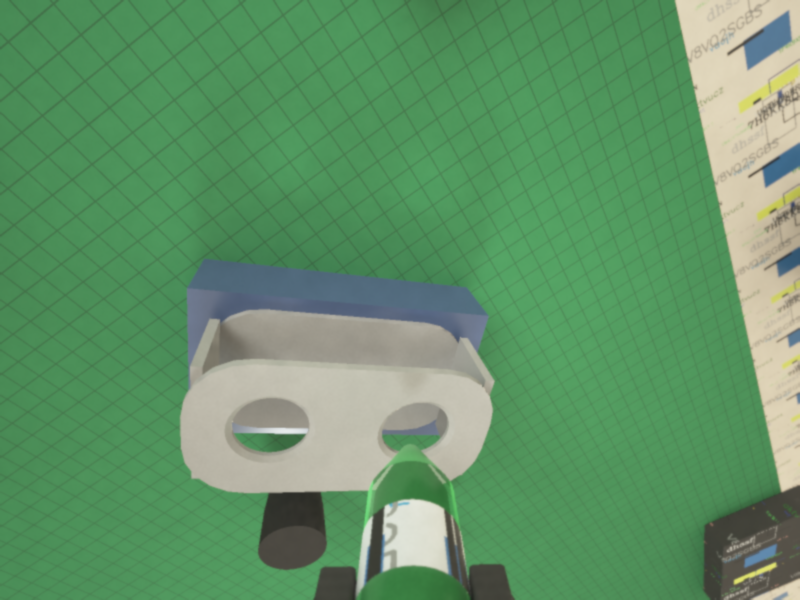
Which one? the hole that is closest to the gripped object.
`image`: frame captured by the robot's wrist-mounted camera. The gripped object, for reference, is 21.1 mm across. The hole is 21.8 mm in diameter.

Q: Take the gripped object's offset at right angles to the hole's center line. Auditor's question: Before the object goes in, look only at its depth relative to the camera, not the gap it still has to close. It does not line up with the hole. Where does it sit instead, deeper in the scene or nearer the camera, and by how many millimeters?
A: Nearer the camera, 5.1 mm
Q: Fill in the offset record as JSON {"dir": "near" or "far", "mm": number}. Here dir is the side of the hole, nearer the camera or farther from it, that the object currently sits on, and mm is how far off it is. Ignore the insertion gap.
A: {"dir": "near", "mm": 5.1}
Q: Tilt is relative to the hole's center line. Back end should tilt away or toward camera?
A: away
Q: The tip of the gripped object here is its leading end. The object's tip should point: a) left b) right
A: a
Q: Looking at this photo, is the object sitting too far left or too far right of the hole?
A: It's sitting too far left.
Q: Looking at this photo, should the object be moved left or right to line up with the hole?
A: It should be moved right.
